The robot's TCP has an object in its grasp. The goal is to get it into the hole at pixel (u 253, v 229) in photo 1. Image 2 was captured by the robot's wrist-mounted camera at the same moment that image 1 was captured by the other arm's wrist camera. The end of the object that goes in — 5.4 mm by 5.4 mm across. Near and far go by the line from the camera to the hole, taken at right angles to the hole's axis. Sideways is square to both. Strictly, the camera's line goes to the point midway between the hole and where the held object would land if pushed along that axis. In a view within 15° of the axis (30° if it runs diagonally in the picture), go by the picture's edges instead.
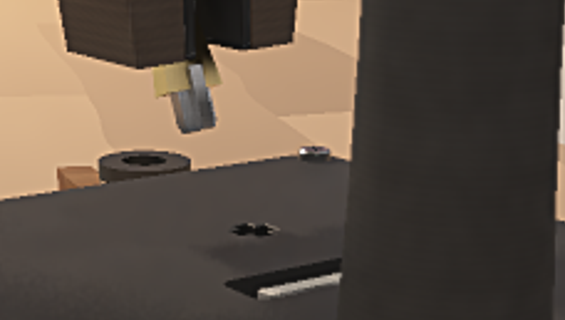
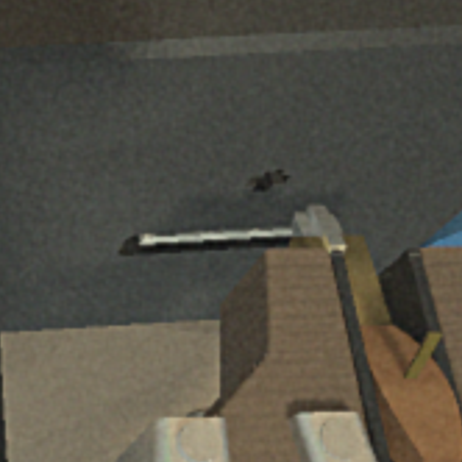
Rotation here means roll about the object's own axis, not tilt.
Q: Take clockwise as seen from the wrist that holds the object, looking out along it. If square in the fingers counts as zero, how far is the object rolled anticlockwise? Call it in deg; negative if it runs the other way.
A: 1
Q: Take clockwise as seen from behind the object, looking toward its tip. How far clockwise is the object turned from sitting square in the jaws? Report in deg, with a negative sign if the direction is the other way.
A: -1
